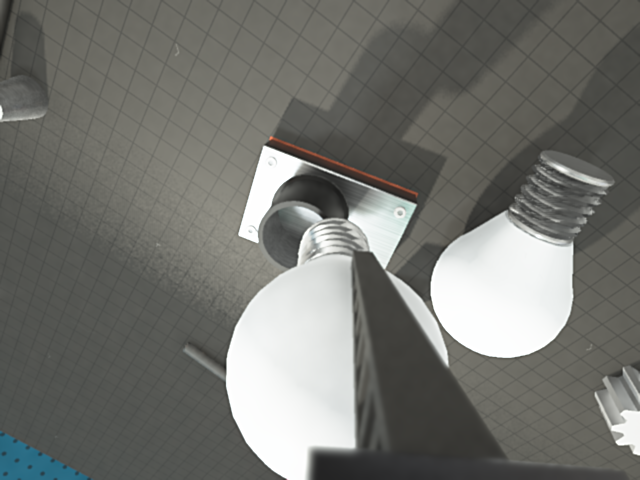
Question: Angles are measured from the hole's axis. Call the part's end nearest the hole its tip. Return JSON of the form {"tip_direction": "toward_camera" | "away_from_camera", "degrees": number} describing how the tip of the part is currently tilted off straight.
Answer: {"tip_direction": "toward_camera", "degrees": 2.2}

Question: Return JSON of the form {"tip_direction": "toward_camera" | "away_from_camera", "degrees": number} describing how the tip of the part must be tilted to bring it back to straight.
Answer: {"tip_direction": "away_from_camera", "degrees": 2.2}

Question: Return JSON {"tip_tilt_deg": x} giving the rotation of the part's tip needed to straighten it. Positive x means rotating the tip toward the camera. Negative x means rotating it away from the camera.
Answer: {"tip_tilt_deg": -2.2}

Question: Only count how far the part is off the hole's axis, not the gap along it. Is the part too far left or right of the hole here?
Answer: right

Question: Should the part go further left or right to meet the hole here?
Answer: left

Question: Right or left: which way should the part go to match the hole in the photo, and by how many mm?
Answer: Left, 14.4 mm

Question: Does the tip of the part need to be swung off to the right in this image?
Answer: Yes.

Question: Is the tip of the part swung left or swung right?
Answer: It's swung left.

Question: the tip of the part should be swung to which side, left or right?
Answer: right
